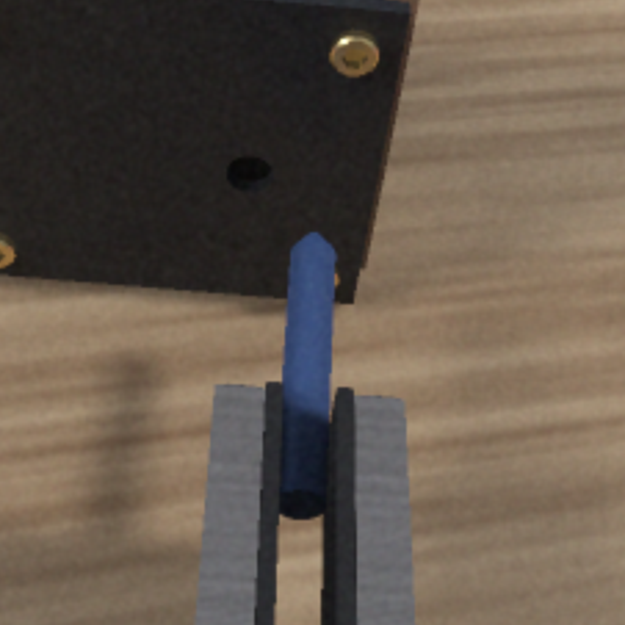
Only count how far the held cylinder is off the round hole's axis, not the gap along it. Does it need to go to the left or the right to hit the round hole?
left
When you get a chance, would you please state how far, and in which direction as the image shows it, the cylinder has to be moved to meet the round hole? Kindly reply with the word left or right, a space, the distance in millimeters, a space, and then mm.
left 8.2 mm
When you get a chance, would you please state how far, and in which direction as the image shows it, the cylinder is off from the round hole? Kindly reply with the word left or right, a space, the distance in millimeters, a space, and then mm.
right 8.2 mm
